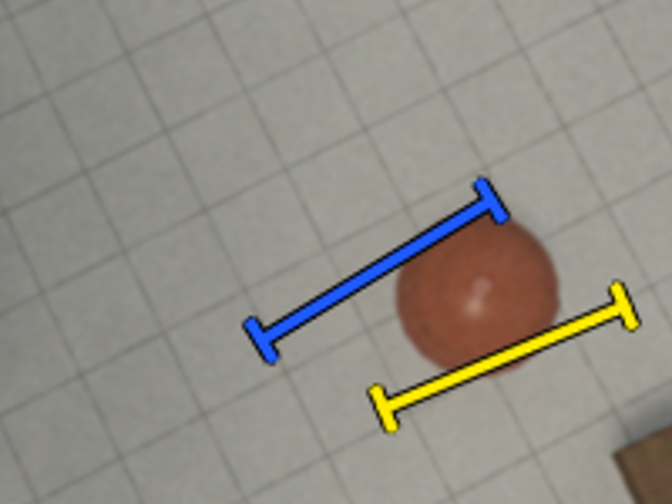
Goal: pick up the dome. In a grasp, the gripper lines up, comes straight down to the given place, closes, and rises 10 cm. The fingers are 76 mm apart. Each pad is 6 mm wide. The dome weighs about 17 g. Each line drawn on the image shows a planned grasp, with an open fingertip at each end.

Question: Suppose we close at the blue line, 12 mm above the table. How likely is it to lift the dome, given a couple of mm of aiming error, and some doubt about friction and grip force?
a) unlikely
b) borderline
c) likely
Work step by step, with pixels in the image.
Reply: Open fingertips: (261, 340) and (491, 200)
Way in: clear.
The fingers overlap it by 5 mm from their tips.
They only catch its edge, so the first finger pushes it aside.
Answer: a
